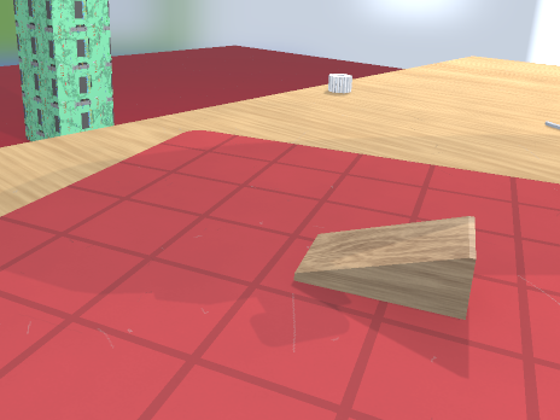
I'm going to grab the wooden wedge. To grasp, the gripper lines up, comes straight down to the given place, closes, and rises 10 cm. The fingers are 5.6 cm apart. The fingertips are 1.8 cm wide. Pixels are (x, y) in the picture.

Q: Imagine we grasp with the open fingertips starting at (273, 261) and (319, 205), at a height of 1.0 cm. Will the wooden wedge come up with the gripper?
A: No
